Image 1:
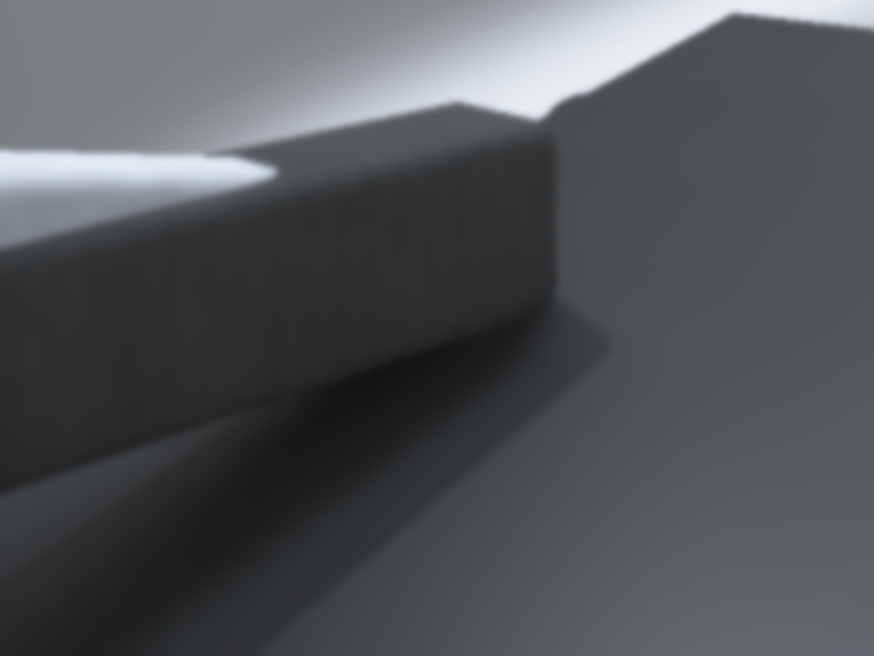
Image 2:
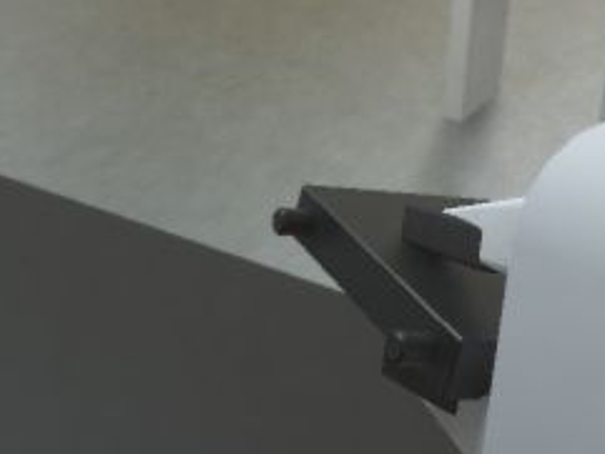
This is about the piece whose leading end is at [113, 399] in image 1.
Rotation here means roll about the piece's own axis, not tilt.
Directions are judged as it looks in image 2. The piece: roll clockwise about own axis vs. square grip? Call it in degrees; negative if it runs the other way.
15
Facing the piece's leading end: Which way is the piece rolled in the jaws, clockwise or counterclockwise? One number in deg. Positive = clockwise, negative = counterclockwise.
15
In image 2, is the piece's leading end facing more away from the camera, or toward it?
toward
